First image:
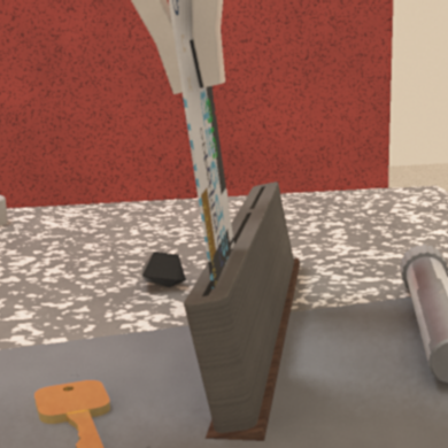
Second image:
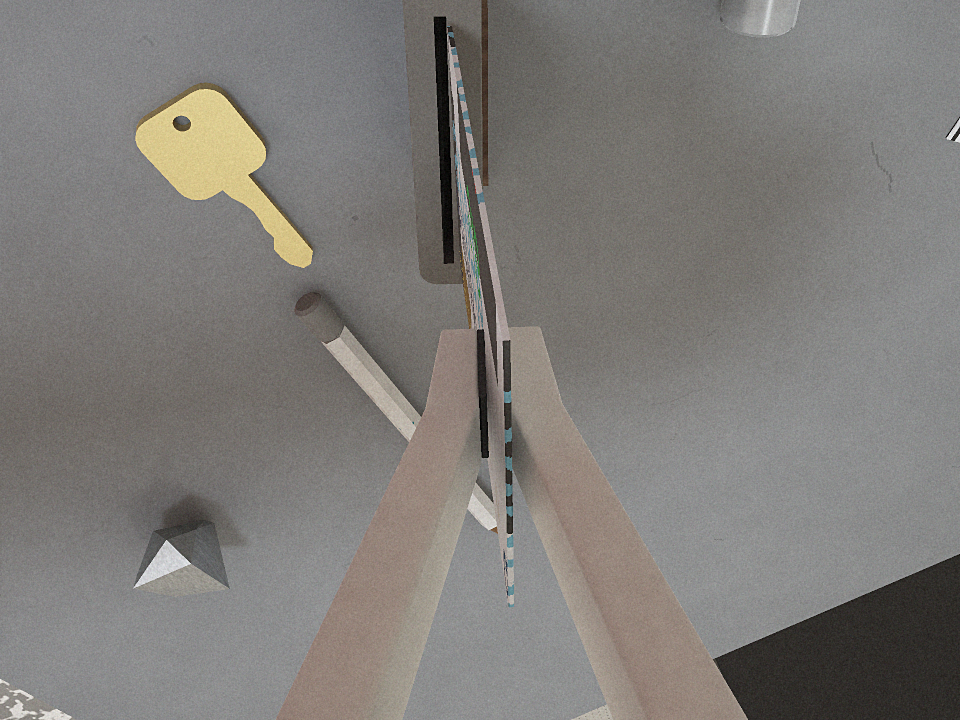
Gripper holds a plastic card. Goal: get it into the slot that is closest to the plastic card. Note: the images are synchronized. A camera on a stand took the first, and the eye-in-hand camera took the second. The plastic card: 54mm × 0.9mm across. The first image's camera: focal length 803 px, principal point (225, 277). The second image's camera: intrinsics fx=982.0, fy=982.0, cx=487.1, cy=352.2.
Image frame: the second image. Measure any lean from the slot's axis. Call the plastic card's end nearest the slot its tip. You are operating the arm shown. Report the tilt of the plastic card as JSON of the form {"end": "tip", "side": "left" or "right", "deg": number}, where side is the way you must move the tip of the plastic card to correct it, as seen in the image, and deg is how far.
{"end": "tip", "side": "right", "deg": 5}

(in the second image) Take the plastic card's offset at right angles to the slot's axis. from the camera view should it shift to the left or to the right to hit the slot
to the left

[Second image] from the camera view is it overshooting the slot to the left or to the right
to the right

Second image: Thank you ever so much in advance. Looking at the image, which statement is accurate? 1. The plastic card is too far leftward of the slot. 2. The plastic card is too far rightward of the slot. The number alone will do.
2
